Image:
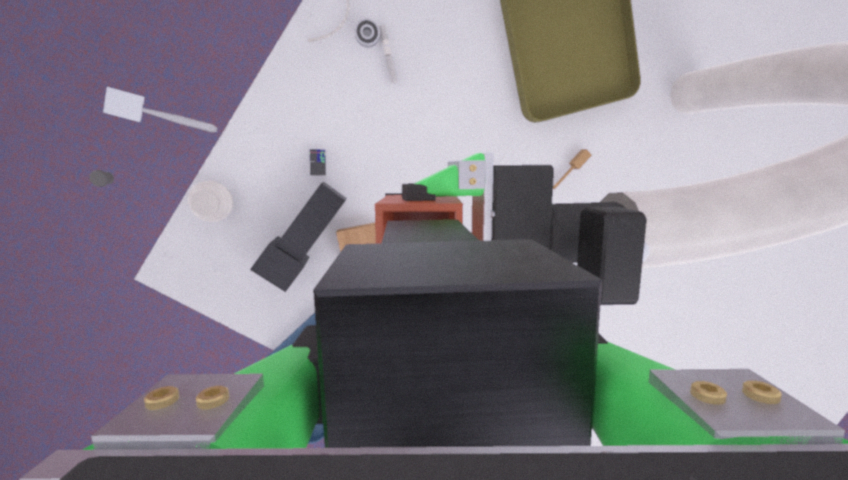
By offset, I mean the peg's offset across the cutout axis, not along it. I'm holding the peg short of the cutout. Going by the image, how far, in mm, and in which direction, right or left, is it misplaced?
3.0 mm, right
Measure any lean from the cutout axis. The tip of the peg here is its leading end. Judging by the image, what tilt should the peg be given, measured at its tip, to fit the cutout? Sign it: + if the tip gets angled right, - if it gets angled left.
4°
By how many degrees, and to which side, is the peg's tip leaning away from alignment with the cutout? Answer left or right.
4 degrees, left
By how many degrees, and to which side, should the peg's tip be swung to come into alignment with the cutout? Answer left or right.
4 degrees, right
